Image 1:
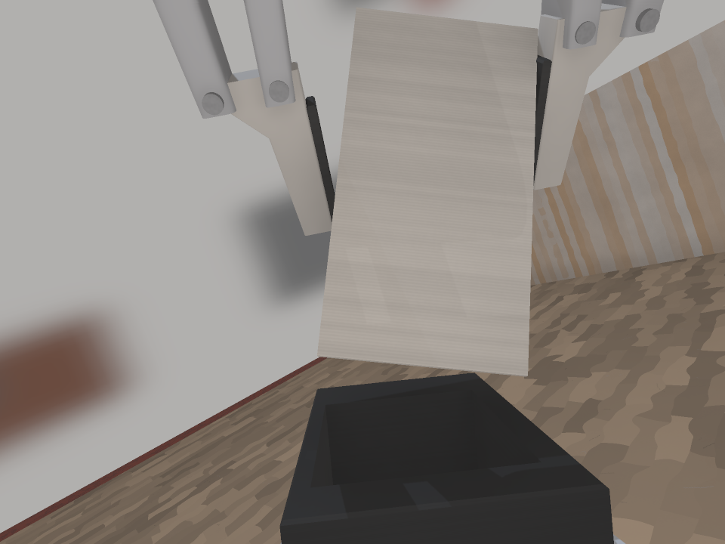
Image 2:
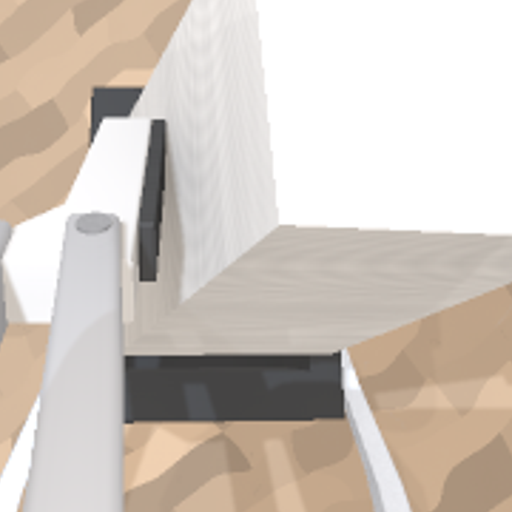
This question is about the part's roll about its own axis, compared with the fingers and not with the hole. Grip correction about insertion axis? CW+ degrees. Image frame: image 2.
+3°
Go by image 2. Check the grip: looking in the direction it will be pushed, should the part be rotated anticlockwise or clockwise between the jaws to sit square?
It should be rotated clockwise between the jaws.
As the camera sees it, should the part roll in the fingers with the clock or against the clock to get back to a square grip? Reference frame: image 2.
with the clock
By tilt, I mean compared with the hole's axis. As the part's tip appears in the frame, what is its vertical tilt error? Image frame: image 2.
Tip tilted down
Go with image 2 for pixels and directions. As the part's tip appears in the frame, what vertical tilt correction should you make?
Tip tilted up
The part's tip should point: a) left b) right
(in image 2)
b
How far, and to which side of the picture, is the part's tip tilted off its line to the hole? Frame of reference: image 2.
11° to the left
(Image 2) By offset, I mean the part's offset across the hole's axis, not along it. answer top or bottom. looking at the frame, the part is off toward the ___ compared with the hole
top
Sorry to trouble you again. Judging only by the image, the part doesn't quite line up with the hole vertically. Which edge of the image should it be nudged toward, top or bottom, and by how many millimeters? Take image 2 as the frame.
Bottom, 2.6 mm
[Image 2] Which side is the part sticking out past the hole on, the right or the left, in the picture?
right
